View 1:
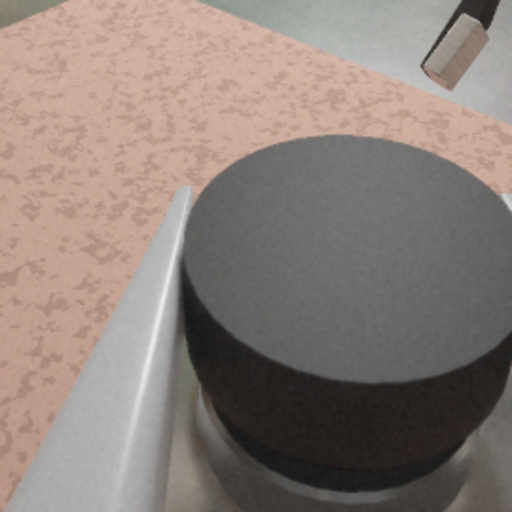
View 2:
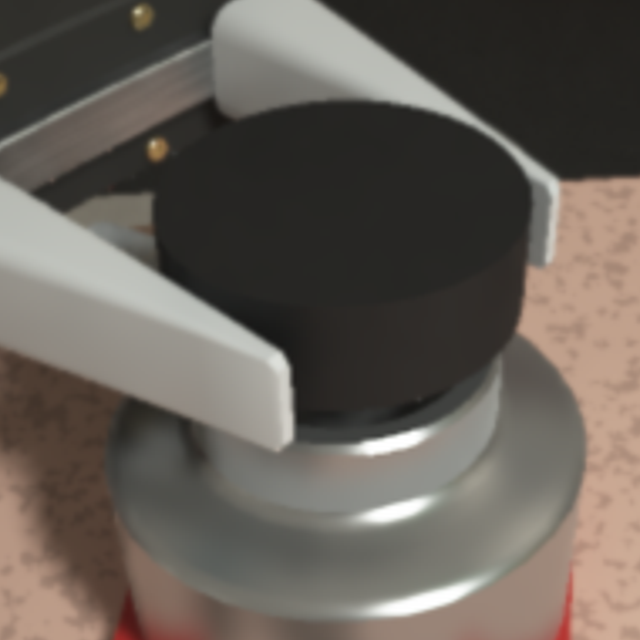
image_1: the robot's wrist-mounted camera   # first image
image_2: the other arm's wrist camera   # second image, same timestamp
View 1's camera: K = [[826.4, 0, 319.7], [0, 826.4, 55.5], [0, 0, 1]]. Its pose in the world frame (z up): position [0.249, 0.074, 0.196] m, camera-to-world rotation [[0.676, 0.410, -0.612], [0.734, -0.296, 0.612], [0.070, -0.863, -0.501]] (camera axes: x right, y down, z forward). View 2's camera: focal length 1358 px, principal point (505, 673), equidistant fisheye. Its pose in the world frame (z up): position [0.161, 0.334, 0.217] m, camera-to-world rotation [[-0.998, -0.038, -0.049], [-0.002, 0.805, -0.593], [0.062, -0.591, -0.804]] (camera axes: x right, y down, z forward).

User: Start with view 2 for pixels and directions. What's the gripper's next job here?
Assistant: It's lined up and straight, so slide it straight on.
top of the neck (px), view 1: (344, 360)
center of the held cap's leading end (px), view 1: (348, 318)
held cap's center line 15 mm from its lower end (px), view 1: (355, 258)
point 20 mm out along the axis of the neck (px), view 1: (353, 283)
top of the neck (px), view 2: (342, 339)
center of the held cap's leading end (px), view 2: (343, 292)
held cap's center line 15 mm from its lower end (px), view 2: (342, 217)
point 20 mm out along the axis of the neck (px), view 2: (340, 244)
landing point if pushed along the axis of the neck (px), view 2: (344, 340)
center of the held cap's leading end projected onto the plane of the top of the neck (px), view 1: (343, 357)
